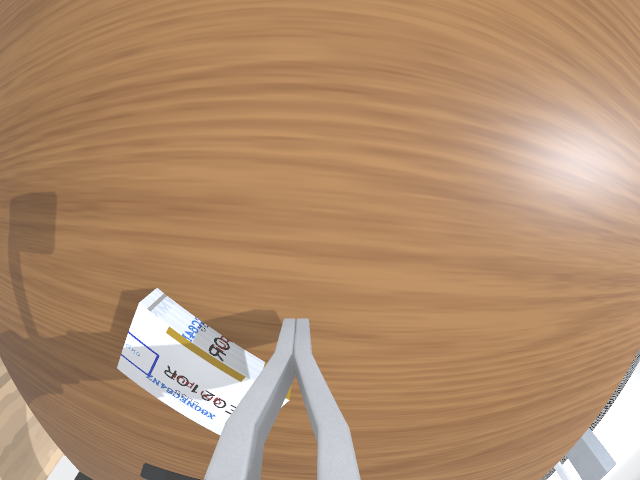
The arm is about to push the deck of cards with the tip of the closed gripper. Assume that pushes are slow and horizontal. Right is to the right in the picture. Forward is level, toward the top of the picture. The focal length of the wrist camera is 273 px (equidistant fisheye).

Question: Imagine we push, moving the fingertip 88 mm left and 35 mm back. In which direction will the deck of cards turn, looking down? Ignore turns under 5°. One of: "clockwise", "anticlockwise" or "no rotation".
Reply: anticlockwise

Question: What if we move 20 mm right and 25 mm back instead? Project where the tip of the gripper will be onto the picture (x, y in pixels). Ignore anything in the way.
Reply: (335, 367)

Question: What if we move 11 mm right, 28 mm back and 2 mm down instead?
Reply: (318, 370)

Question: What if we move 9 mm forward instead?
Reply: (296, 317)
